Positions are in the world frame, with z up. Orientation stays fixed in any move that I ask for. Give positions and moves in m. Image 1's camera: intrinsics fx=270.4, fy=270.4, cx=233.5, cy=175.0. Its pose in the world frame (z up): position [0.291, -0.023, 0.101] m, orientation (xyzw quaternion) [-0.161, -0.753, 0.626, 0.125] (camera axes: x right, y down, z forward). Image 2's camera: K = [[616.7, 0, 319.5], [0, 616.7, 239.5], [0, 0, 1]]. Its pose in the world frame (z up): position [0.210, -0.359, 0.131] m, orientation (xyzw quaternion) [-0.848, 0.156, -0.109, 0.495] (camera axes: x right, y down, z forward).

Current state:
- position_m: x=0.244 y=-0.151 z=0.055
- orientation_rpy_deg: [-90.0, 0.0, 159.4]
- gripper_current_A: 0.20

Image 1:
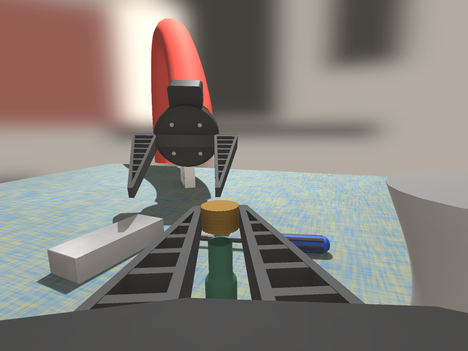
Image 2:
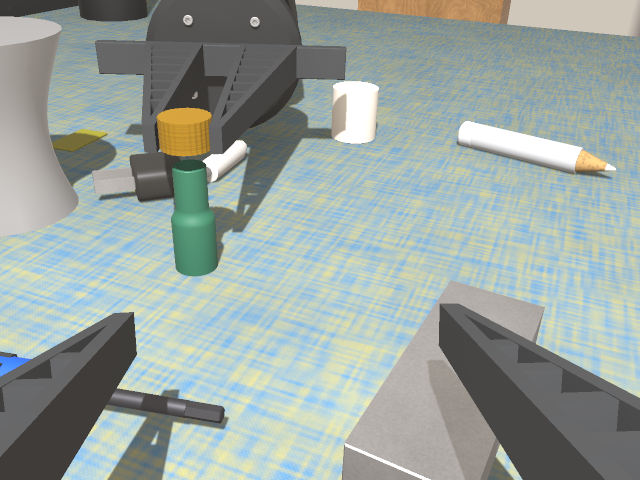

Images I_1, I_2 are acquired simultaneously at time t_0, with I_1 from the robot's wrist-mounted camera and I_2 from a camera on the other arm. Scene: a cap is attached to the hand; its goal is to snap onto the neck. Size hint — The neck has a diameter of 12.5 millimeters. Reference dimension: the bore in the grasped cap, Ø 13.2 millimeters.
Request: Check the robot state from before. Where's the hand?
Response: x=0.244 y=-0.151 z=0.055

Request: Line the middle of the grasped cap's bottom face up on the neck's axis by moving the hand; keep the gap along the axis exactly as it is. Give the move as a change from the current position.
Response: x=0.000 y=0.000 z=0.000
